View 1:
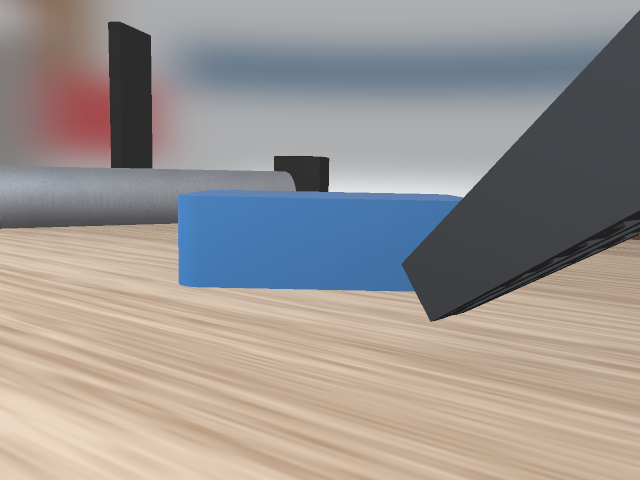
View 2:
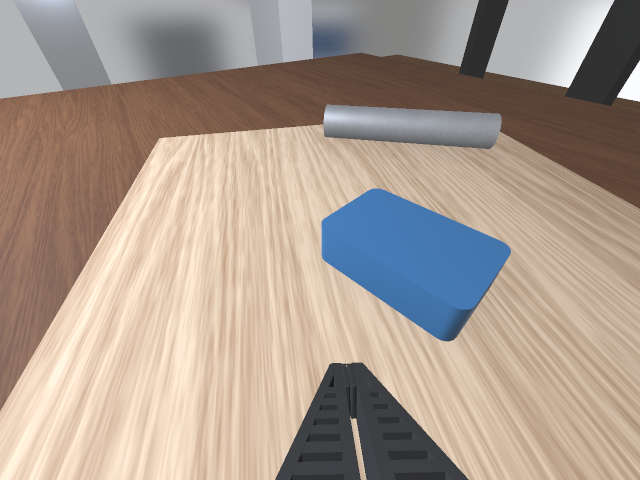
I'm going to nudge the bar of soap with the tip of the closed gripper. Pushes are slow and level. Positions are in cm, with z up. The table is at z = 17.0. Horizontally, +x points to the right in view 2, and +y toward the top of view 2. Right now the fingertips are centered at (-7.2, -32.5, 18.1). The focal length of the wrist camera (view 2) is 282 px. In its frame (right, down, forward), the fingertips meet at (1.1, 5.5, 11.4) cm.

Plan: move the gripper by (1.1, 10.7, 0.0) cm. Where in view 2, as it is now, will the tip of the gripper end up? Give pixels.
(351, 217)

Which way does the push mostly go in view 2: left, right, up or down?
up

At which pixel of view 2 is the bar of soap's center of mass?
(405, 251)

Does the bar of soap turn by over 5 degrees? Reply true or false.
true

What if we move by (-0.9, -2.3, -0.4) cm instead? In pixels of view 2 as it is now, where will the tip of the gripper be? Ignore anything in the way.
(326, 451)

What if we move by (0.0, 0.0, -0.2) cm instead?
(346, 380)
